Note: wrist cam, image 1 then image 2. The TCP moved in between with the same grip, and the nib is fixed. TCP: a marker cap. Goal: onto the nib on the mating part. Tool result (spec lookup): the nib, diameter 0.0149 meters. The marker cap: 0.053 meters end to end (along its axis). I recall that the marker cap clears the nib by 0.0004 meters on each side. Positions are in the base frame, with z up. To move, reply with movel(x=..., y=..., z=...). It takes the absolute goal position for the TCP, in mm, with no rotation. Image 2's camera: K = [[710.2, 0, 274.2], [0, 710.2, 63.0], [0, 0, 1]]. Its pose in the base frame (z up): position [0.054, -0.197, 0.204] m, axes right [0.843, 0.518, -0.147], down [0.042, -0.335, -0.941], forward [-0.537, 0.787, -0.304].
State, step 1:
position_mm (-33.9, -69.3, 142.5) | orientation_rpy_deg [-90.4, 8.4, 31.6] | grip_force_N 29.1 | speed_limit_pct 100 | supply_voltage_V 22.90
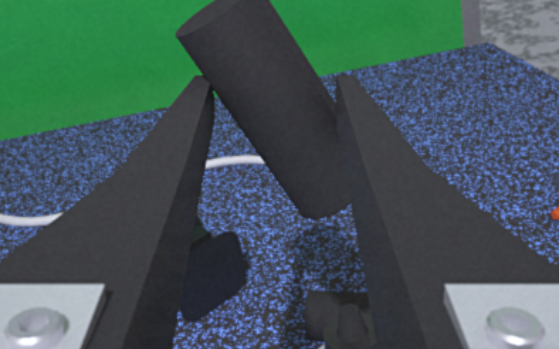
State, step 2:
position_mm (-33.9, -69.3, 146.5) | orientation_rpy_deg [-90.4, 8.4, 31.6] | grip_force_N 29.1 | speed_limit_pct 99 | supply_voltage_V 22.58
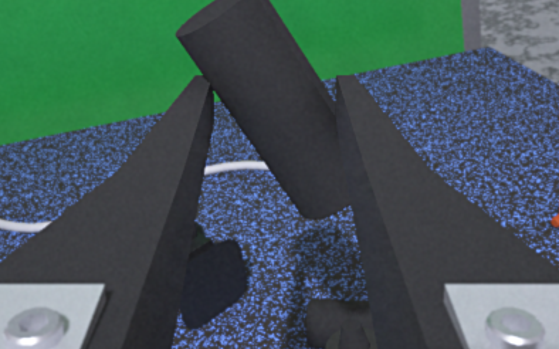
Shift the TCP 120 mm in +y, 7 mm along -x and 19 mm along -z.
movel(x=-40.9, y=50.7, z=127.5)

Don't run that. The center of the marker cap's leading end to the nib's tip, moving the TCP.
movel(x=-27.0, y=-81.7, z=119.4)
